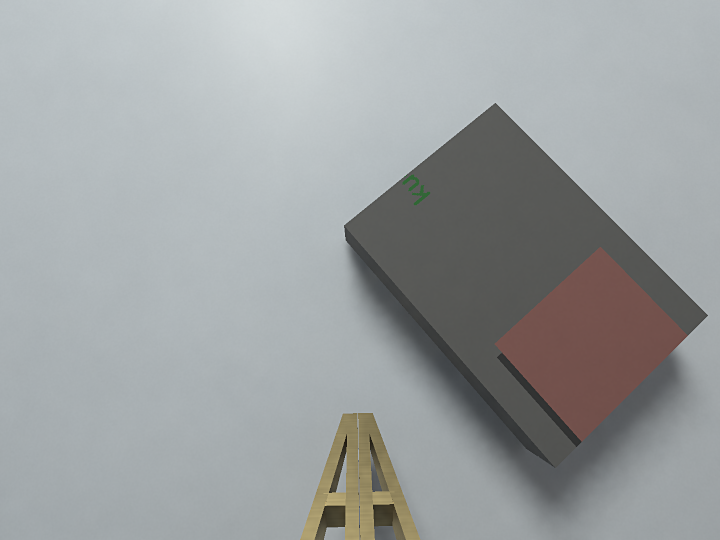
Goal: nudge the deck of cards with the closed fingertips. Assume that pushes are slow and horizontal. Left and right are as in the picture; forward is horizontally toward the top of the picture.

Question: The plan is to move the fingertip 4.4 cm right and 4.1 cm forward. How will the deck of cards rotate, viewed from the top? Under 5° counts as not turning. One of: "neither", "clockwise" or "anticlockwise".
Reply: neither

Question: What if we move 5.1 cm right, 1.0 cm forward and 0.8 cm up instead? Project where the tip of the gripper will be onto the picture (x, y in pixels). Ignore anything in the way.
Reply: (526, 390)

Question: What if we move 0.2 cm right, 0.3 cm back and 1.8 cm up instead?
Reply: (366, 446)
